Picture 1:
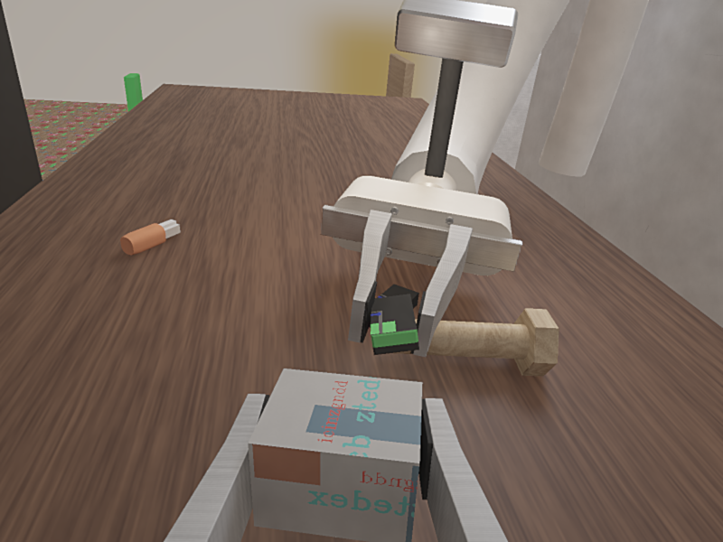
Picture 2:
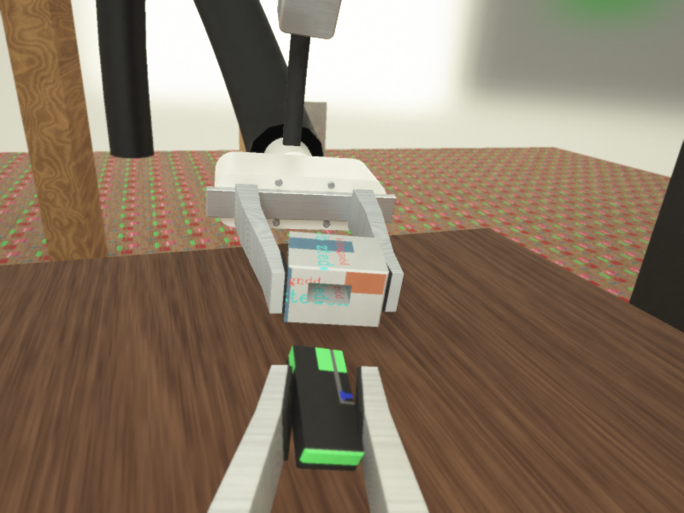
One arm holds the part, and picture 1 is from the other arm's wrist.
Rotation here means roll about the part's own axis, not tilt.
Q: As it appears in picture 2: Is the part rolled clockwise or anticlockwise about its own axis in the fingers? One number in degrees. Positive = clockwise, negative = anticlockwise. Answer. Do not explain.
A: 17
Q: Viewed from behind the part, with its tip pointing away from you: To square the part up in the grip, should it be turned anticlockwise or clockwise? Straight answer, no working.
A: Anticlockwise
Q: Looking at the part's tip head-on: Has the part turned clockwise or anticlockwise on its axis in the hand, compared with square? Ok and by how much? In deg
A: 17° anticlockwise
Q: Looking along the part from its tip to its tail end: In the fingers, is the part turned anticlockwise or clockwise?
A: Anticlockwise
